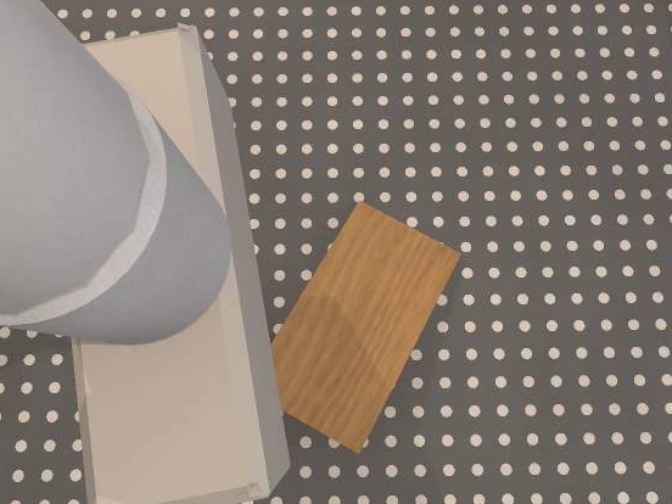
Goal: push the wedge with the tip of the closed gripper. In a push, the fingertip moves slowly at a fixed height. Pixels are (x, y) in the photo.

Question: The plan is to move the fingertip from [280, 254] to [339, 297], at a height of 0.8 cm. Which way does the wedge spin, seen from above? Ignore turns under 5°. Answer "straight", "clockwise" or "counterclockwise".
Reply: clockwise
